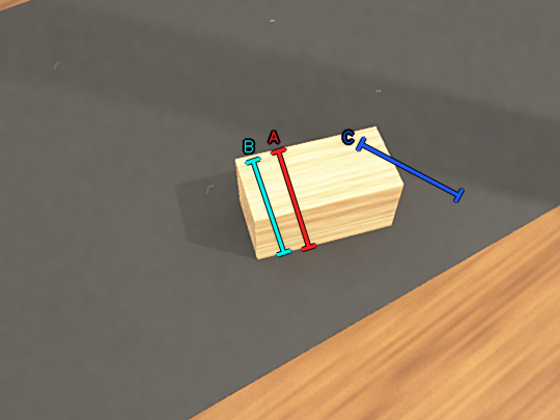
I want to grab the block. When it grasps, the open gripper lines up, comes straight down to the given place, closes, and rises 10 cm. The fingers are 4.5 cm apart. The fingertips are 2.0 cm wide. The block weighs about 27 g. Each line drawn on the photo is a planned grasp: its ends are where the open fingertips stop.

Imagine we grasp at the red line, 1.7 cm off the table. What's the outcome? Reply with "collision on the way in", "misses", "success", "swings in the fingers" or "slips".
success
